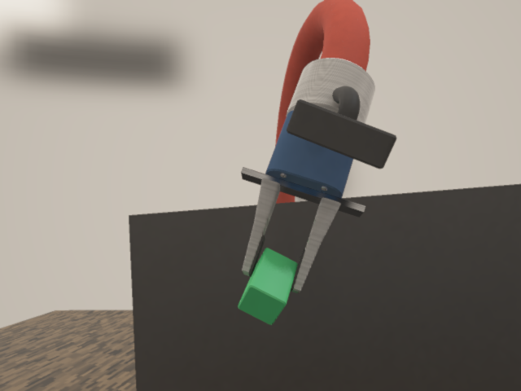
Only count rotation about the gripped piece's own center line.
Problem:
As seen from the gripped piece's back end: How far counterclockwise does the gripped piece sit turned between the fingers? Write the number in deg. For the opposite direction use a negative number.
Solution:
10
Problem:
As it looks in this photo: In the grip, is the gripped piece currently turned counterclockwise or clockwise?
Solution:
Clockwise
